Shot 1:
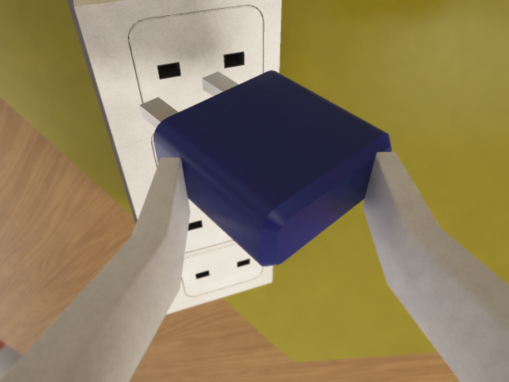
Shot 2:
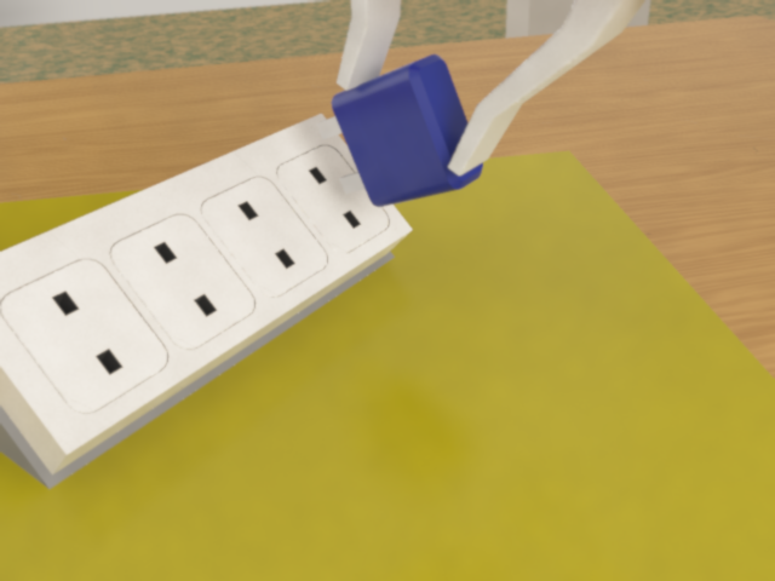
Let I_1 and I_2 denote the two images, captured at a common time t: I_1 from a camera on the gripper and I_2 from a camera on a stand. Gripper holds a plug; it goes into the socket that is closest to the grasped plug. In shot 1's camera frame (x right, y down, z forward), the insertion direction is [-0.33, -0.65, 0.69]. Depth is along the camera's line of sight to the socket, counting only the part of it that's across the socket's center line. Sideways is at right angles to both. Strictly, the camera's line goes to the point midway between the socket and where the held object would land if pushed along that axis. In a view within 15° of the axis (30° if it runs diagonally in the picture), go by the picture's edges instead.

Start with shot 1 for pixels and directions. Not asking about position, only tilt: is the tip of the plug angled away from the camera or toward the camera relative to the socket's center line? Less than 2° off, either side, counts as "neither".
Toward
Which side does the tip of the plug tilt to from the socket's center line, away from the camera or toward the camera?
Toward
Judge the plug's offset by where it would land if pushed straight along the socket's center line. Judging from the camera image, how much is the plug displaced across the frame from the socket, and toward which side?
9.9 mm toward the left
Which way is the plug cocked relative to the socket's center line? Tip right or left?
Left
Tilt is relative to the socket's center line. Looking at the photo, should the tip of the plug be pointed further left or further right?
It should be pointed further right.
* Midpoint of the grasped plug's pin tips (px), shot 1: [180, 92]
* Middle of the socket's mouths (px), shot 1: [202, 65]
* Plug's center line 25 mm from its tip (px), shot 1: [233, 130]
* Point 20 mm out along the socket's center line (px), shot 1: [218, 94]
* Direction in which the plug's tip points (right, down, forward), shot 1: [-0.67, -0.53, 0.52]
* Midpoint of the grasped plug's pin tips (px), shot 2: [333, 157]
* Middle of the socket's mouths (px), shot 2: [334, 197]
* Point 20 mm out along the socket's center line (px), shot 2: [358, 169]
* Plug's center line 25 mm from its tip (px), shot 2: [377, 144]
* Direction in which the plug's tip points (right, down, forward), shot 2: [-0.67, 0.07, 0.73]
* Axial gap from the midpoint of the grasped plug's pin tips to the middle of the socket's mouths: 13.8 mm
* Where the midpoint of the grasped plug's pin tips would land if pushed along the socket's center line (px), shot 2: [318, 177]
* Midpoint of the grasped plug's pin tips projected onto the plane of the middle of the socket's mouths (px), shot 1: [171, 71]
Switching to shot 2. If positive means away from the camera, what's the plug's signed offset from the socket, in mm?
+2.4 mm
